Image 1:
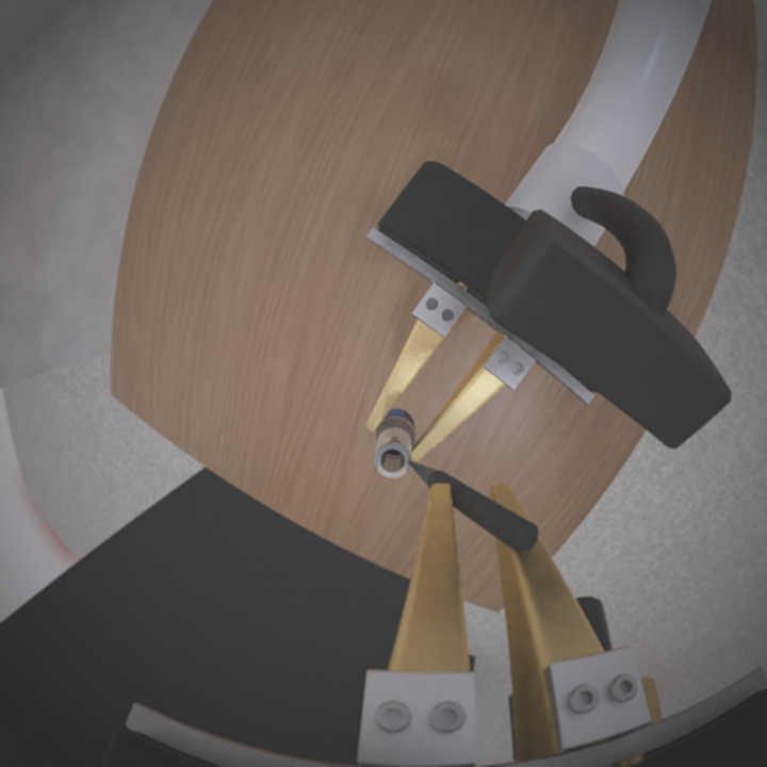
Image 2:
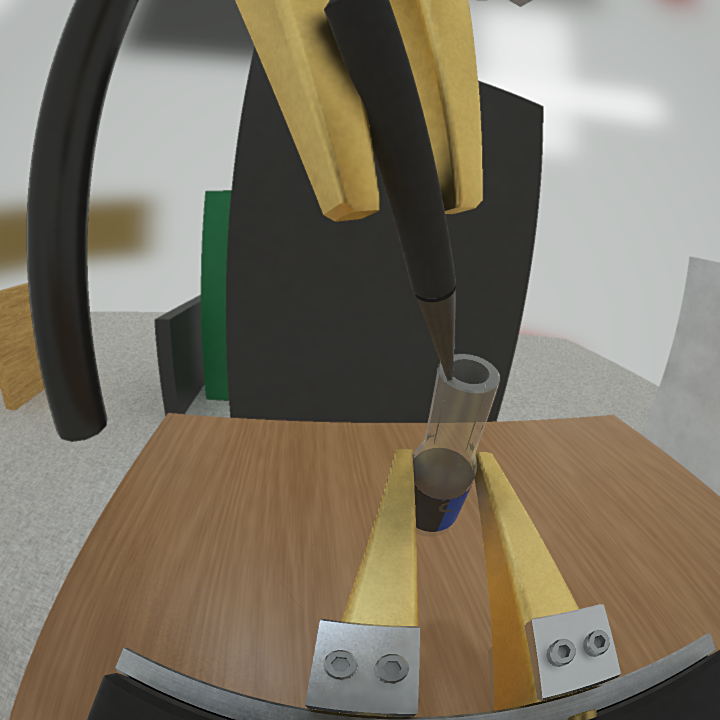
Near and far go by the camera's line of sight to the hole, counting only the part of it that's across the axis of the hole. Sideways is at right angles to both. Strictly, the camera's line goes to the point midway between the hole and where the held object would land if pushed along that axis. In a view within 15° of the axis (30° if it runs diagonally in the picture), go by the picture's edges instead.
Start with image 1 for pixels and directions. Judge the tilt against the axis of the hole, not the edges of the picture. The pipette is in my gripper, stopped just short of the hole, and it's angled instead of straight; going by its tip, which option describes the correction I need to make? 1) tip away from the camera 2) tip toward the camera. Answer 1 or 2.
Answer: 2
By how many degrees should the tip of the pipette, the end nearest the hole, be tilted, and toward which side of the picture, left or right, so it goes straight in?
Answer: 21° to the right
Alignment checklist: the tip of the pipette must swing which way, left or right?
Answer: right
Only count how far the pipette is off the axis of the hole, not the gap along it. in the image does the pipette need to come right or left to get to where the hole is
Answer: left
